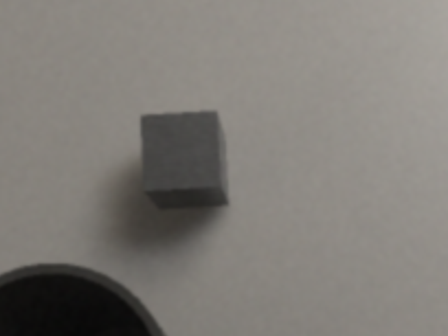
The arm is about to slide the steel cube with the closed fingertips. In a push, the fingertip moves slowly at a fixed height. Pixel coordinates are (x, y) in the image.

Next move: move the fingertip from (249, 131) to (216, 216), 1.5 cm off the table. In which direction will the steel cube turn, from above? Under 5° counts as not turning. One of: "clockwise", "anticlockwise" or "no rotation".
clockwise
